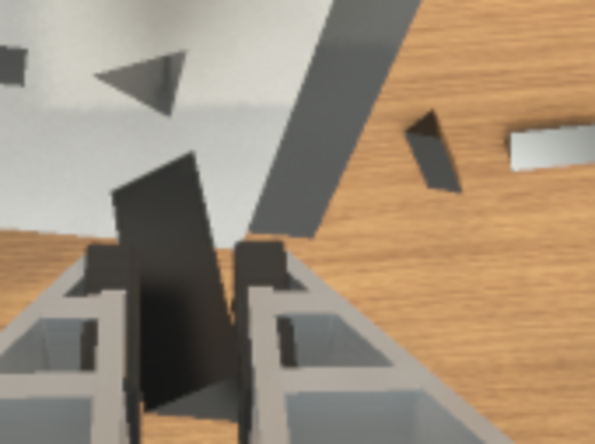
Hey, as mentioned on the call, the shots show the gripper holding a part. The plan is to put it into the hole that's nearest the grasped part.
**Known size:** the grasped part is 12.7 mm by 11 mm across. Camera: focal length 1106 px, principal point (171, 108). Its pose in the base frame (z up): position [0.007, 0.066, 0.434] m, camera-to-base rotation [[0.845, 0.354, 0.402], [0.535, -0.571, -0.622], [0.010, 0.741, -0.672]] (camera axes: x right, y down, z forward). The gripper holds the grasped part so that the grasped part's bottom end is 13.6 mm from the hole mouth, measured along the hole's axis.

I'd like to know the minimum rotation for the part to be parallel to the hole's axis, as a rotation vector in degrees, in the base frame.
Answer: [3, -8, 0]

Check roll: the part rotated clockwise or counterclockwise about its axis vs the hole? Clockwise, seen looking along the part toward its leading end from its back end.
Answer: Counterclockwise

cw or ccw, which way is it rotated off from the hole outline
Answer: ccw

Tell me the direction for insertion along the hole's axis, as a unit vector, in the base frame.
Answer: [0.00, 0.00, -1.00]

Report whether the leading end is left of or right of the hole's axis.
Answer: Right

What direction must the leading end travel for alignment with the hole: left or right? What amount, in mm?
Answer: 2.2 mm left

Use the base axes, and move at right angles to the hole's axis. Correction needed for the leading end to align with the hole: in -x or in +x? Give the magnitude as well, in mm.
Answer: 4.5 mm -x

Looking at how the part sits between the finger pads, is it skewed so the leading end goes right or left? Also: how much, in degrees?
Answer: 8° left

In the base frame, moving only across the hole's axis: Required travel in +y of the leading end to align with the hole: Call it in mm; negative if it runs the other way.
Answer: 3.0

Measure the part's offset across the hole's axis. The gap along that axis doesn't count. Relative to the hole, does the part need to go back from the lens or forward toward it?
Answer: Forward toward the lens, 4.9 mm.
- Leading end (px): (166, 183)
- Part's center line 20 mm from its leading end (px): (192, 317)
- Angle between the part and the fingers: 9°
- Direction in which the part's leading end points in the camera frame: [-0.16, -0.75, 0.64]
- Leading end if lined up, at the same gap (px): (149, 159)
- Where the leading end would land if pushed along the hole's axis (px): (165, 106)
